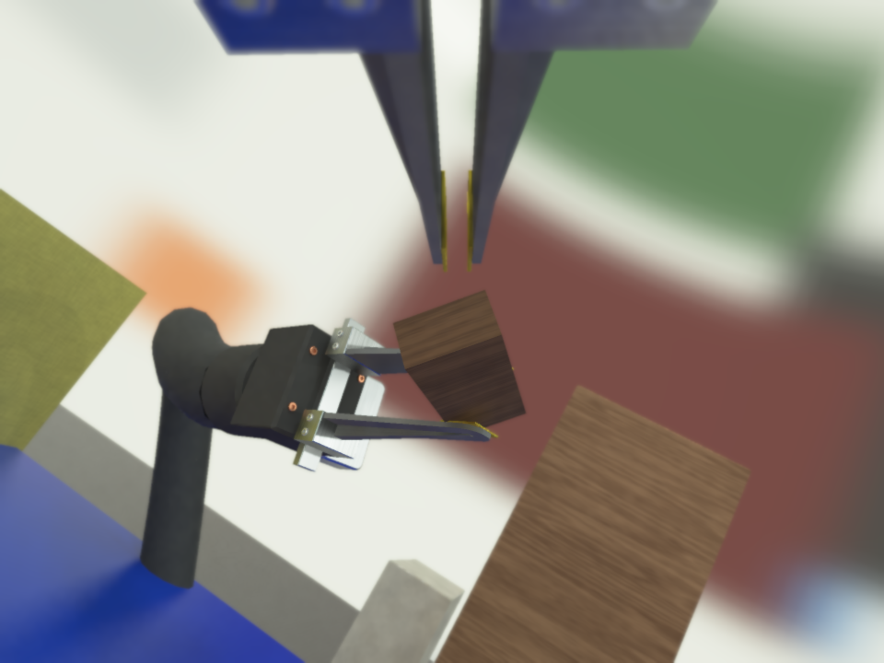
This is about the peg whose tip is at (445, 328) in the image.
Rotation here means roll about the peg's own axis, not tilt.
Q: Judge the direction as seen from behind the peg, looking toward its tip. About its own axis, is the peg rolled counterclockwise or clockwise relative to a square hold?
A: Clockwise

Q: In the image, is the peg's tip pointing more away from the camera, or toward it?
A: Toward

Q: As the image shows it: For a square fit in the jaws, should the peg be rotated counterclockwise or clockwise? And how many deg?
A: Clockwise, 31 degrees

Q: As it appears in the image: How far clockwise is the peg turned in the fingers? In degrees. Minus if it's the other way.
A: -31

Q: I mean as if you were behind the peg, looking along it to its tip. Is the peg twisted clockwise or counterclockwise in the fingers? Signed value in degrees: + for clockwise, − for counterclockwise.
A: 31
